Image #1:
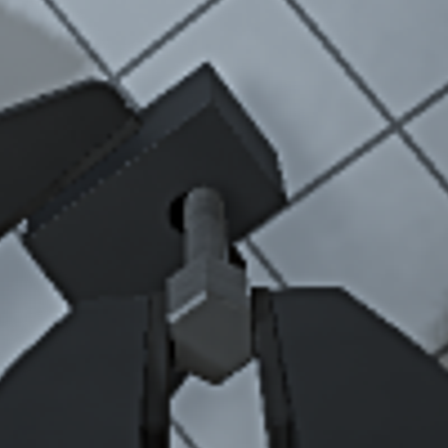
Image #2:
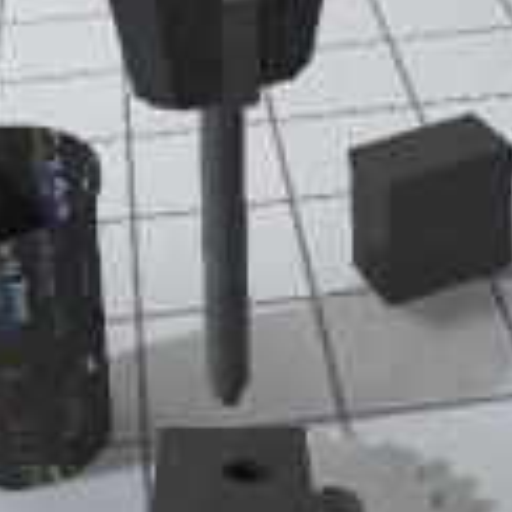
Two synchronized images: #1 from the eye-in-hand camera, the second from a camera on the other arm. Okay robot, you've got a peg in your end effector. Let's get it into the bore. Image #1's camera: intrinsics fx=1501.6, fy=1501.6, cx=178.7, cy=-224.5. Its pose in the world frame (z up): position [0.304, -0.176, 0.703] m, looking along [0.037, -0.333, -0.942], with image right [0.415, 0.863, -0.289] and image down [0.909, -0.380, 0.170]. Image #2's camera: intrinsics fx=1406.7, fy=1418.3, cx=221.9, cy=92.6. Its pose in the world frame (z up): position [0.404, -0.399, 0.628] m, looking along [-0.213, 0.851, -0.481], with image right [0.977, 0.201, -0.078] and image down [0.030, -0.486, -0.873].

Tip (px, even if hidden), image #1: (203,199)
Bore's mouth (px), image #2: (249,470)
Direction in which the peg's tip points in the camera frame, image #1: [0.00, -0.02, 1.00]
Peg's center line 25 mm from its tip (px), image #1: (207,259)
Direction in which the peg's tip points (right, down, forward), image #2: [0.03, 0.98, 0.17]
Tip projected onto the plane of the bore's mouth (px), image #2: (229,455)
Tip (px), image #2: (228,403)
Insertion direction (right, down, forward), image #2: [0.01, 0.98, 0.18]
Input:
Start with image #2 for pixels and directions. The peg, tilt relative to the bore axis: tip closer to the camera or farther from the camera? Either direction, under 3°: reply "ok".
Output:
ok
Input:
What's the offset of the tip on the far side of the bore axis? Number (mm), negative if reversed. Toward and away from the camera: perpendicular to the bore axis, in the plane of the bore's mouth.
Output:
+4.3
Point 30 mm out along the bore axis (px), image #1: (191,292)
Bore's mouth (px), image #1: (189,214)
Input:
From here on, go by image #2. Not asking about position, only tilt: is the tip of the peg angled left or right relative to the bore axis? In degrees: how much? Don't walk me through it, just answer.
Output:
1° right
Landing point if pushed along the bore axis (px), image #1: (202,184)
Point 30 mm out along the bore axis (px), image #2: (247,233)
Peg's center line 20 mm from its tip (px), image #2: (224,247)
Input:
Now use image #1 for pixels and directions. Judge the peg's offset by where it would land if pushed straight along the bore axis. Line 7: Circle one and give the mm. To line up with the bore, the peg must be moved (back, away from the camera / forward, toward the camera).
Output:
Back, away from the camera, 4.5 mm
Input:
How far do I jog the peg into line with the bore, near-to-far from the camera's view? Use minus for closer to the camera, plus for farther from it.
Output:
+4.5 mm
